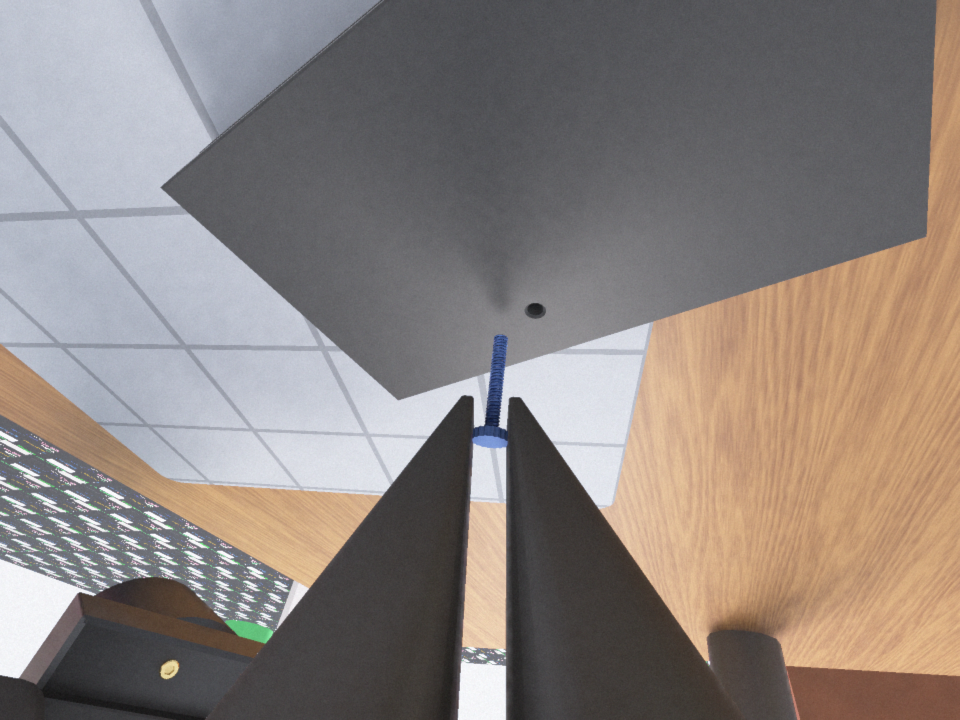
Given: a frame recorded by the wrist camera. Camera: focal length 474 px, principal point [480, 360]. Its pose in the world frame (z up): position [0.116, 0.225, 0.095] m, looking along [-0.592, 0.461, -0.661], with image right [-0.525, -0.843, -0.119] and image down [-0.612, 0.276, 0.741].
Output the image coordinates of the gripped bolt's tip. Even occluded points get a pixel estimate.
[501, 337]
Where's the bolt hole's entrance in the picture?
[535, 310]
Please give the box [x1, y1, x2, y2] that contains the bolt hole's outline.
[527, 304, 543, 316]
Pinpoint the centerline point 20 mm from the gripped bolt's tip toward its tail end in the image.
[491, 428]
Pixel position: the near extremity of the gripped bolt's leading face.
[501, 334]
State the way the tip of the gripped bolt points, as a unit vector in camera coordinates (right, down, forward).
[0.11, -0.88, 0.47]
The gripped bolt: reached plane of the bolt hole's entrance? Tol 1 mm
No
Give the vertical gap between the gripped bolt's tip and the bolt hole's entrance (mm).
4.5 mm
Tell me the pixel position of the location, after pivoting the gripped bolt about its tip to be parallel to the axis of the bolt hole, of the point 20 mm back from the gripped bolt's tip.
[491, 416]
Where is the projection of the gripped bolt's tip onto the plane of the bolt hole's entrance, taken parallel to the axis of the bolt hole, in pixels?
[502, 322]
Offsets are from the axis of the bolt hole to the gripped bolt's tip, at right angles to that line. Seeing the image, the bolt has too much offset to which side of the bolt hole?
The left
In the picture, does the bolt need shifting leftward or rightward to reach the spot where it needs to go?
It needs shifting rightward.
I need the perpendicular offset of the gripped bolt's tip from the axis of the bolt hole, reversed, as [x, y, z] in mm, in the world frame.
[0.1, -7.8, 0.0]
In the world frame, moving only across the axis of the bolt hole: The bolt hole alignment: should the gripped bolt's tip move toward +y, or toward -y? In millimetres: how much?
-y, 7.8 mm
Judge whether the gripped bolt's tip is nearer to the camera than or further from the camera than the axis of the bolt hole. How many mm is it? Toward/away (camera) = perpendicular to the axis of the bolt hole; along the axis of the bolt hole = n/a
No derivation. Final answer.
Further, 4.2 mm
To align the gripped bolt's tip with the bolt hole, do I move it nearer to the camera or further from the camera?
Nearer
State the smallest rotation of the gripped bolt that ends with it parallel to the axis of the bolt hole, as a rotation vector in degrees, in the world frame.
[7, 12, 0]
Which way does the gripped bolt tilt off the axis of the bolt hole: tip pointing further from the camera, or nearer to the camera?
Nearer
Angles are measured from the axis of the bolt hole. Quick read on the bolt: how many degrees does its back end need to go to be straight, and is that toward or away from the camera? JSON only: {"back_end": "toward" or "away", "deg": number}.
{"back_end": "toward", "deg": 14}
